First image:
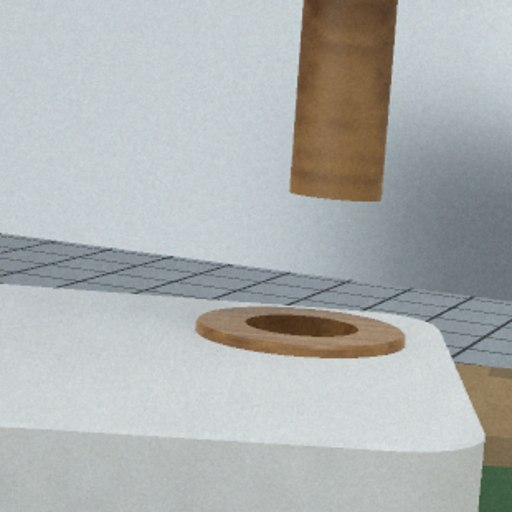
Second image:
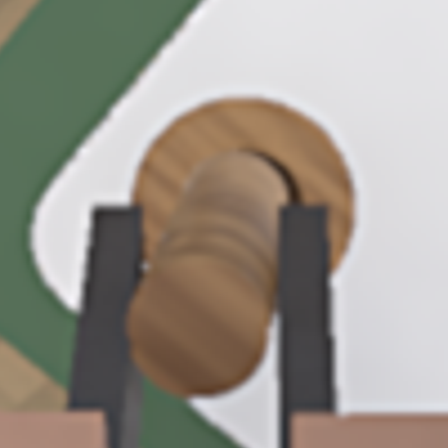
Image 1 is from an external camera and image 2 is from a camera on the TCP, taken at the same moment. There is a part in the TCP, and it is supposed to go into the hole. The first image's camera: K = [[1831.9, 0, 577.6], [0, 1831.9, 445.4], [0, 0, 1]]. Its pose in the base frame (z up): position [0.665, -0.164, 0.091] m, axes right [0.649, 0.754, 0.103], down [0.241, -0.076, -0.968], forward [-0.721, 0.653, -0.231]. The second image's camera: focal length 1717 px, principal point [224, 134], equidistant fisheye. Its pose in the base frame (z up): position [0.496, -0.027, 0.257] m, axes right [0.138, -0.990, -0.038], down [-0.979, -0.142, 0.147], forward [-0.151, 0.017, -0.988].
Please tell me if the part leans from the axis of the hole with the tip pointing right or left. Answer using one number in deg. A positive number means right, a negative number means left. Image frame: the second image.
1

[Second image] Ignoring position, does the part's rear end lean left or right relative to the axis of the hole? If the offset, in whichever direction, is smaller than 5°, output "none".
none

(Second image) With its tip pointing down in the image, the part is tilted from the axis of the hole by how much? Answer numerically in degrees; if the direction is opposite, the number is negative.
-1

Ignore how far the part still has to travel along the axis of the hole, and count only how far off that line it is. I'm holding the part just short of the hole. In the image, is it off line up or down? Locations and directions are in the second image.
up
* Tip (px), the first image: [335, 196]
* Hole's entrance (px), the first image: [302, 325]
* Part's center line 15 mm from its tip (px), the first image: [344, 82]
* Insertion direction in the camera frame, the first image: [-0.10, 0.97, 0.23]
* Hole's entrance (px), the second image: [243, 210]
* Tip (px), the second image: [234, 203]
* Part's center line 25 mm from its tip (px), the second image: [219, 254]
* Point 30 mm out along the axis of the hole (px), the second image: [235, 262]
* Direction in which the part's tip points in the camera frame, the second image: [0.06, -0.17, 0.98]
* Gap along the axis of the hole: 18.4 mm
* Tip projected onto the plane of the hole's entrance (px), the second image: [238, 176]
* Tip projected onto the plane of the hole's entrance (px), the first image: [325, 331]
